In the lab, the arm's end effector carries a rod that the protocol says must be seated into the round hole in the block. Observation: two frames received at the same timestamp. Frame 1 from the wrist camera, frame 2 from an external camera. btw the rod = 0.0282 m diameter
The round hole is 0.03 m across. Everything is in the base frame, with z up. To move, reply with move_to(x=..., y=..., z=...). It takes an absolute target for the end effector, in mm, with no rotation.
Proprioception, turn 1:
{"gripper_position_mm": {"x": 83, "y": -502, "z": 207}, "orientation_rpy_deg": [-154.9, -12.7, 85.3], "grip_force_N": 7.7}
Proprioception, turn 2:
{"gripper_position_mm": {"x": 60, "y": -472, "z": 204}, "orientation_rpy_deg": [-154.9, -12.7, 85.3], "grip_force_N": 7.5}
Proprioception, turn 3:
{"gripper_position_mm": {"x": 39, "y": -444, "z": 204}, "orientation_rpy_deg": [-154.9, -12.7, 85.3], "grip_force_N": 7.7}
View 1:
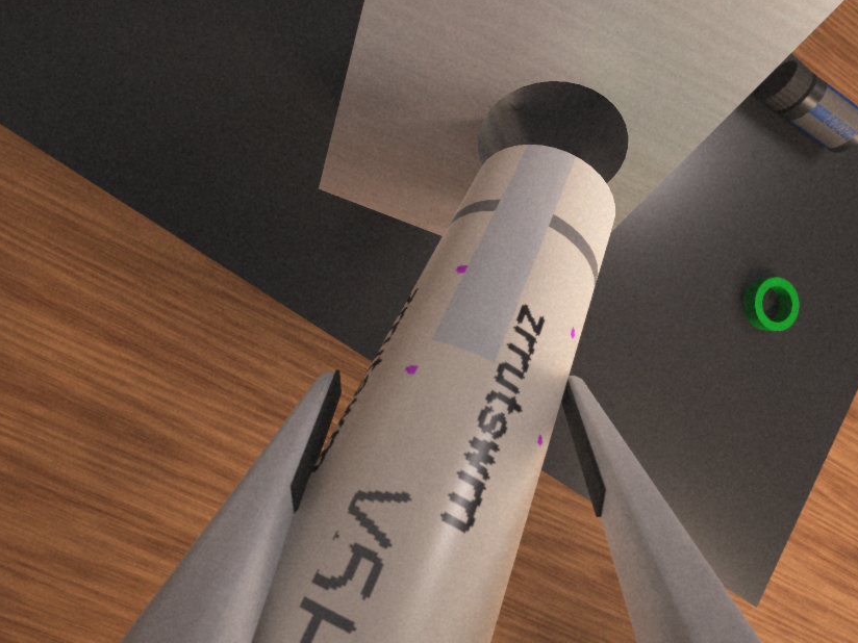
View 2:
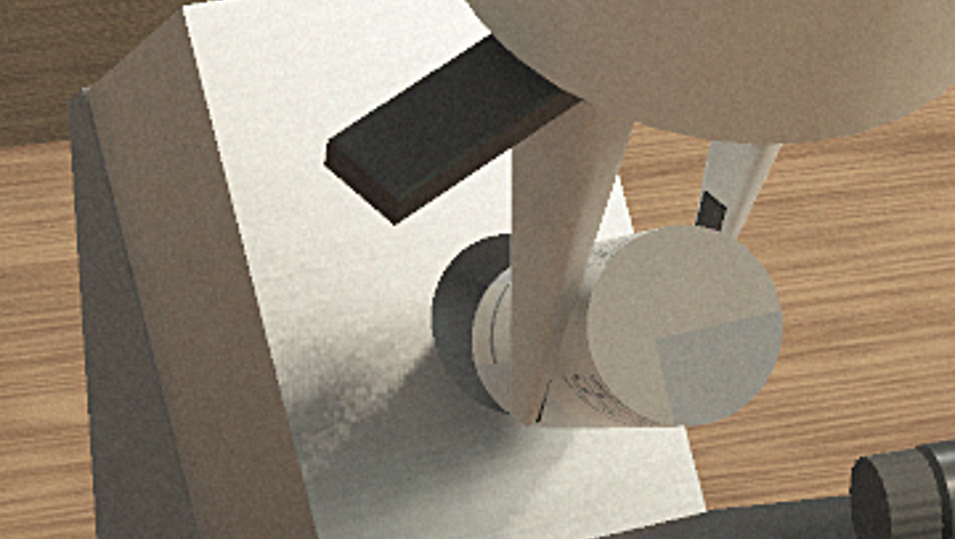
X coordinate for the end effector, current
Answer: 39
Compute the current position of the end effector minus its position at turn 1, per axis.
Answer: {"x": -44, "y": 58, "z": -3}
